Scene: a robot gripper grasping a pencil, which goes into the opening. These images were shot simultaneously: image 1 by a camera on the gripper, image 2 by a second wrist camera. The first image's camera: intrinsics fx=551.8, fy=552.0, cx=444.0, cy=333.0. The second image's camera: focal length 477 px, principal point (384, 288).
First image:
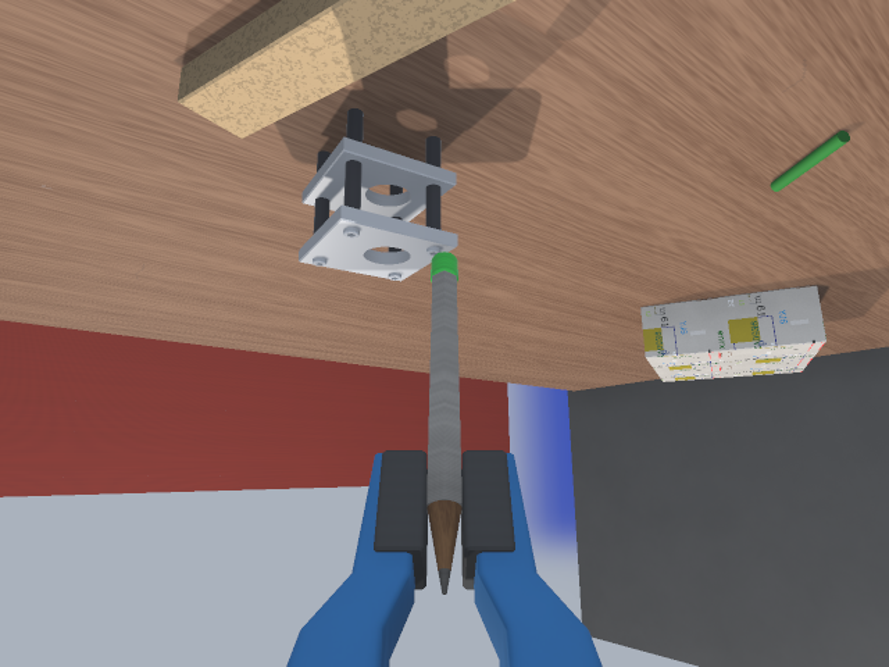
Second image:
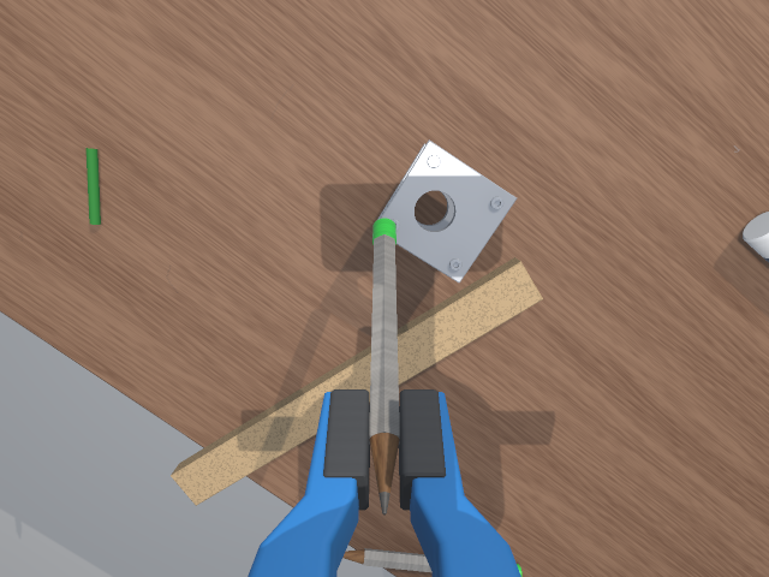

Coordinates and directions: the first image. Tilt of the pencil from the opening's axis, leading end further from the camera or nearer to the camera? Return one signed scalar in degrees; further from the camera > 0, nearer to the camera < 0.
31
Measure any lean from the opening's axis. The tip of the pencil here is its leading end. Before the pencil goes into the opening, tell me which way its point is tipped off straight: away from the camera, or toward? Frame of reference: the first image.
Away
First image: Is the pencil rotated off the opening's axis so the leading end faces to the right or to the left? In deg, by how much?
2 degrees right
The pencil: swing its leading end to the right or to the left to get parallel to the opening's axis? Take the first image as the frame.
Left
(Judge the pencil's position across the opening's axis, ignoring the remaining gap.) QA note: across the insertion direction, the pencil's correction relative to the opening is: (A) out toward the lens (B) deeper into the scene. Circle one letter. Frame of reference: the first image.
B
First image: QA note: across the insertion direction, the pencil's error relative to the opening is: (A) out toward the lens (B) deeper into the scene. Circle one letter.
A
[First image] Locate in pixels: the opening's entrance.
(387, 256)
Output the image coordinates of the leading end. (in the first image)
(444, 260)
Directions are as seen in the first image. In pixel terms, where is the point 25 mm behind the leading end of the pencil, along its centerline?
(444, 314)
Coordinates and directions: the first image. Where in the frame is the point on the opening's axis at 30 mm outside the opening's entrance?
(385, 345)
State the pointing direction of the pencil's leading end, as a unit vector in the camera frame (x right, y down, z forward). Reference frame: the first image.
[0.00, -0.71, 0.71]
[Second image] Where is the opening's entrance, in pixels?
(435, 211)
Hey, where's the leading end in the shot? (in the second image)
(384, 225)
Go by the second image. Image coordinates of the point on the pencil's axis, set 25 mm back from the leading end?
(384, 272)
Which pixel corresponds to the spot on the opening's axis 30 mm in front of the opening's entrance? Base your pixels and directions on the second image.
(444, 219)
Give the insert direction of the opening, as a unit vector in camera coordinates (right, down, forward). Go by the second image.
[0.01, -0.24, 0.97]
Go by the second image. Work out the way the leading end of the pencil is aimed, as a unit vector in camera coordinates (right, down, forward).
[0.00, -0.71, 0.71]
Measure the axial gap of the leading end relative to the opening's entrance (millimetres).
4
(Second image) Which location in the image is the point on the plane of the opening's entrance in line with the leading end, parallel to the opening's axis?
(384, 224)
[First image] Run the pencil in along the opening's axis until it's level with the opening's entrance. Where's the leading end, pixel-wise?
(444, 249)
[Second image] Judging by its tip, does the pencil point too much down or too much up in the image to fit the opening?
up
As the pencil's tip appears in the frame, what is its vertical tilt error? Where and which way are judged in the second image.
Tip tilted up
